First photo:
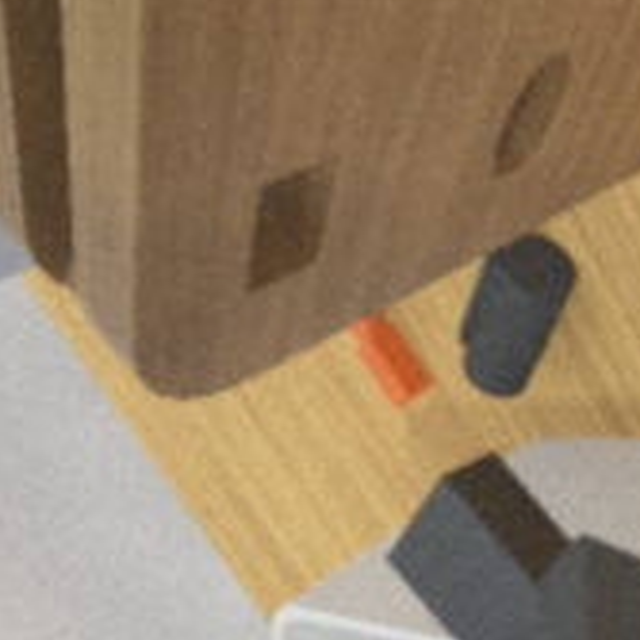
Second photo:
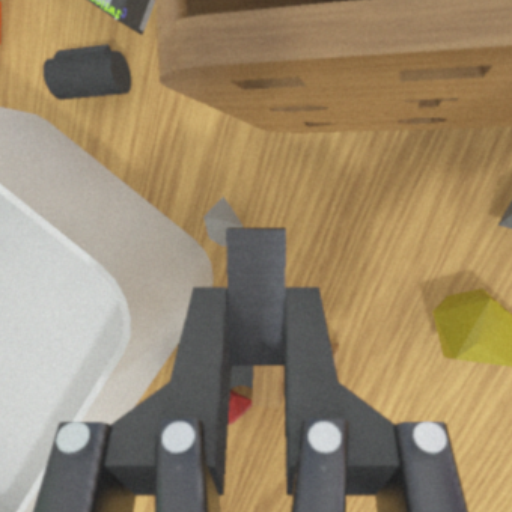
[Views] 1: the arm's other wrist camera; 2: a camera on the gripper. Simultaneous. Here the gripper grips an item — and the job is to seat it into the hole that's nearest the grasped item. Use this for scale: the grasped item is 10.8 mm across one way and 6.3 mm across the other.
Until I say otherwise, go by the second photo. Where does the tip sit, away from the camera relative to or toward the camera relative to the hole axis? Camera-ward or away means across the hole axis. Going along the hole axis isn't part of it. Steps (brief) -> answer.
The second photo: tip at (256, 228), hole at (269, 83)
The first photo: tip at (438, 505), hole at (291, 227)
Let g be the gap along the axis, d the offset away from the second photo's camera, and s the offset to the right in the second photo
s ≈ -2.4 mm
In the second photo it looks 23.0 mm out along the axis: 0.98 g + 0.19 d = 23.0
In the first photo it looks -5.8 mm across the axis (right is positive): 0.65 d + 0.76 s = -5.8
Solving: g = 24.7 mm, d = -6.1 mm
Answer: toward
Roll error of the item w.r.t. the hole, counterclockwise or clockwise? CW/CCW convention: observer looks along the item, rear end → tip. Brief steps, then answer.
Across its tip, its midline runs from (227, 228) to (285, 228)
Matched to the hole, that would run from (229, 227) to (285, 228)
So it's rolled about 14° clockwise
Answer: clockwise
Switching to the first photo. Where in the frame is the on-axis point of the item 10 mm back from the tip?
(522, 604)
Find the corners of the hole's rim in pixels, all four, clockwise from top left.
(260, 186), (341, 151), (317, 261), (244, 297)
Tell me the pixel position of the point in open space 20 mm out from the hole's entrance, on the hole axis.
(460, 418)
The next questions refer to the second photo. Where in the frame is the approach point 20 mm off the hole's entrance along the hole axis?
(269, 201)
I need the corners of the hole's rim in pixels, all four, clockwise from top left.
(229, 81), (298, 76), (306, 86), (243, 89)
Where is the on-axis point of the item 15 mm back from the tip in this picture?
(256, 307)
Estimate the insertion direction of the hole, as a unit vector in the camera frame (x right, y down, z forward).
[0.00, -0.94, -0.34]
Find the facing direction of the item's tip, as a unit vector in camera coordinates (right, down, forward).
[0.01, -0.95, -0.31]
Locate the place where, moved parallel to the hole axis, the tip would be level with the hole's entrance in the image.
(255, 75)
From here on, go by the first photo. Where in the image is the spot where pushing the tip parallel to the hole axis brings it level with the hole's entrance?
(224, 264)
